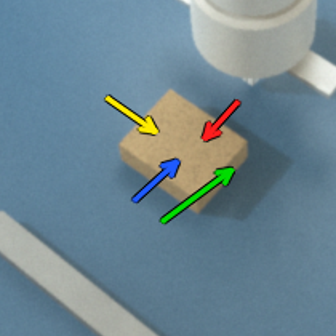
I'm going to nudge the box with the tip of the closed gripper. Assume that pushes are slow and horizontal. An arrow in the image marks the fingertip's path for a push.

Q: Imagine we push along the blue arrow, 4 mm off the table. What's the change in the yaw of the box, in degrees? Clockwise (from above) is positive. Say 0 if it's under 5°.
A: 0
